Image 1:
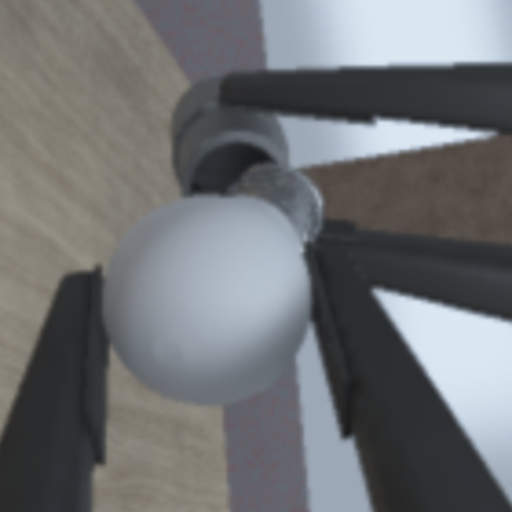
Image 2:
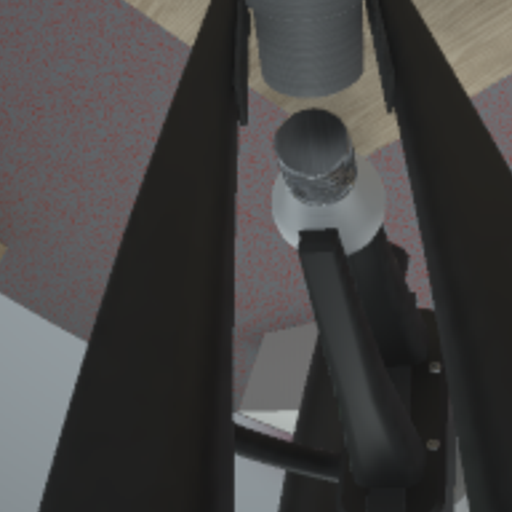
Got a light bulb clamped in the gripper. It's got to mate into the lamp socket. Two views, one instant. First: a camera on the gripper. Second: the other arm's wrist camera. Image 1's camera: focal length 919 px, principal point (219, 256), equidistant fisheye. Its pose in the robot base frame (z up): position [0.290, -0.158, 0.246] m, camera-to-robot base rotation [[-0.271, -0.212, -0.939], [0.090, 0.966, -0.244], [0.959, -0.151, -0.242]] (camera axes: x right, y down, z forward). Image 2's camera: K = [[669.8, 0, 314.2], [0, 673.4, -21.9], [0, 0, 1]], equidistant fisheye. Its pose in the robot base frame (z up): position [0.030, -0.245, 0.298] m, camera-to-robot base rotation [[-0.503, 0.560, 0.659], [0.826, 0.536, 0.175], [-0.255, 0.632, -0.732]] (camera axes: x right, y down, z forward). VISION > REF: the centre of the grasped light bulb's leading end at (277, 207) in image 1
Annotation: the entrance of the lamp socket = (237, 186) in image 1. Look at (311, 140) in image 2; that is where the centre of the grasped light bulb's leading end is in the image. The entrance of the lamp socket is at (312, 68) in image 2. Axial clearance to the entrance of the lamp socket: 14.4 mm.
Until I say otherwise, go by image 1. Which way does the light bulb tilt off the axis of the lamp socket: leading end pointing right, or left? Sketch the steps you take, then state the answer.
Leading end at (277, 207)
30 mm back along its center line: (220, 283)
If it were straight, that would be at (302, 280)
The difference has a component of 80.4 px left
At about 6.98 px/mm, that's 80.4 / 6.98 = 11.5 mm
Its tail end leans asin(11.5 / 30) = 23° that way, so its leading end points right
So: Right
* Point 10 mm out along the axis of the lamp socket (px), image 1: (241, 204)
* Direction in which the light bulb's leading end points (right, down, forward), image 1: [0.33, -0.41, 0.85]
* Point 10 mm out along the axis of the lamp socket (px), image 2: (316, 106)
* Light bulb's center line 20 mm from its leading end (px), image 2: (322, 178)
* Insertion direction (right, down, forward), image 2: [-0.07, -0.89, -0.45]
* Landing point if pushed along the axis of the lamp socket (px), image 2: (306, 85)
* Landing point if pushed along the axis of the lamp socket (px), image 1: (268, 180)
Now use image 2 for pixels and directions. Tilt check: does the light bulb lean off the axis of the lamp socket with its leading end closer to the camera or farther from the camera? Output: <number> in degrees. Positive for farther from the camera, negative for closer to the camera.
-23
